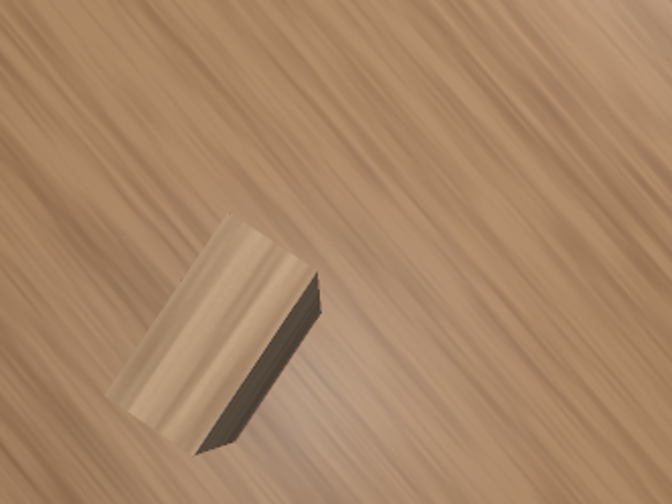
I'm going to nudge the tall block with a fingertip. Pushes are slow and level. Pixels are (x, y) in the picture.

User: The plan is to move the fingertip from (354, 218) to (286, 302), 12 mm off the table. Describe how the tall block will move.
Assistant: It slides along with almost no turn.
